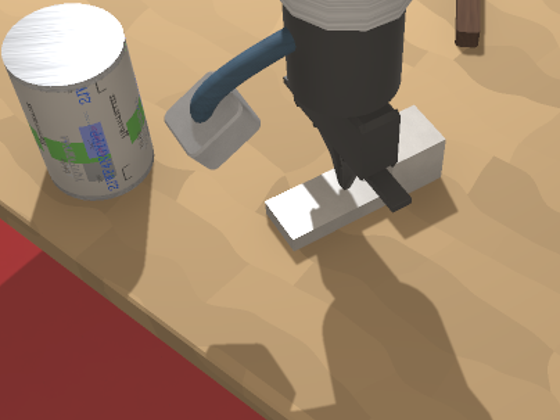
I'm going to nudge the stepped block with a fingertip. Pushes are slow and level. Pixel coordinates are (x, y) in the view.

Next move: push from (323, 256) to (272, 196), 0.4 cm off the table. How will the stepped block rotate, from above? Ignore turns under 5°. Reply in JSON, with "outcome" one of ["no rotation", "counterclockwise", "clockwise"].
{"outcome": "clockwise"}
